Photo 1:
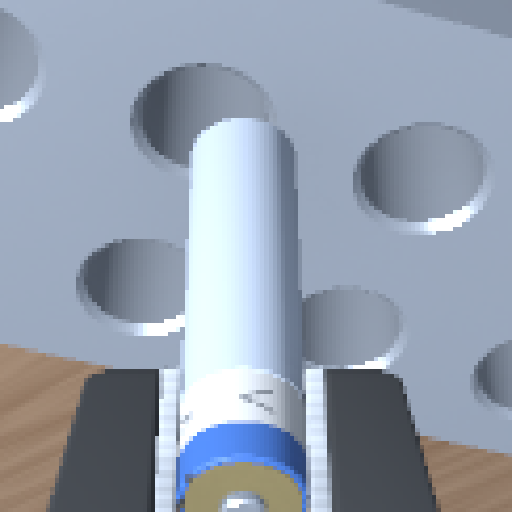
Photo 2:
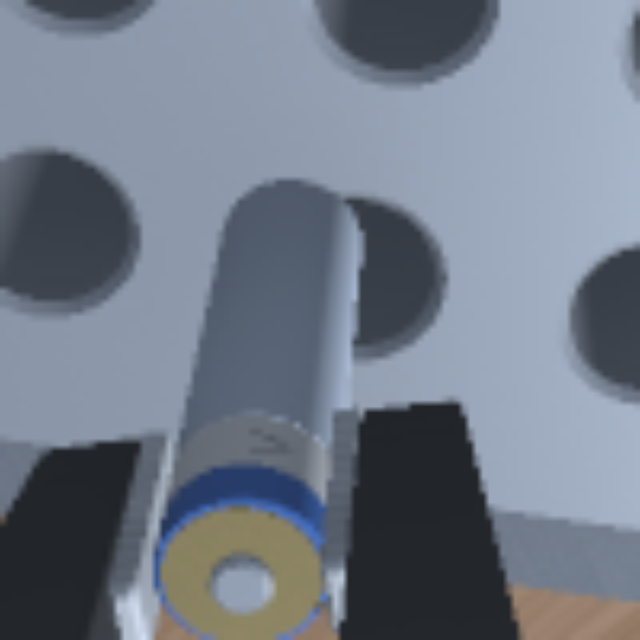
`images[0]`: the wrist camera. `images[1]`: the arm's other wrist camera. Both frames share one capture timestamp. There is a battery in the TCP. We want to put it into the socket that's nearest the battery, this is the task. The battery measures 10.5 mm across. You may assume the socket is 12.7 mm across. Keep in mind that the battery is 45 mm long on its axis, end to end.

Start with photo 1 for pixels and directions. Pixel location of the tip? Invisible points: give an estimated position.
[243, 156]
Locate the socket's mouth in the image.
[203, 124]
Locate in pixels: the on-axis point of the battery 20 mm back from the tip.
[243, 293]
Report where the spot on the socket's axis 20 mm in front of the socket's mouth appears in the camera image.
[198, 260]
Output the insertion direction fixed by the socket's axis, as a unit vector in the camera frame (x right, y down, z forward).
[0.00, -0.67, 0.74]
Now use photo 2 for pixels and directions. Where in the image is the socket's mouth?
[351, 278]
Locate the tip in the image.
[292, 240]
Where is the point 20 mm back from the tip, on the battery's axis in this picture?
[272, 371]
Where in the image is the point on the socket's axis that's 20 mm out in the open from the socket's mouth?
[339, 413]
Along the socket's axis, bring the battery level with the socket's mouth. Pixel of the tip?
[292, 239]
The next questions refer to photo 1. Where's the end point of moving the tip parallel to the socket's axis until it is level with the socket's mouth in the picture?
[243, 155]
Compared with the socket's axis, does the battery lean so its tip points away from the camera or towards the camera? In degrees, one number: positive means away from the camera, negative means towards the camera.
0
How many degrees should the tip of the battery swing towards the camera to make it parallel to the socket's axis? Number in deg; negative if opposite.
0
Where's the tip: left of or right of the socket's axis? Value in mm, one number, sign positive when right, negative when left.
4.0
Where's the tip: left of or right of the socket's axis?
Right
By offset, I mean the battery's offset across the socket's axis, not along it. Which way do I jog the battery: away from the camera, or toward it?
toward
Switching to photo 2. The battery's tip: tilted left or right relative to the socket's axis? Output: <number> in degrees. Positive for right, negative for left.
0
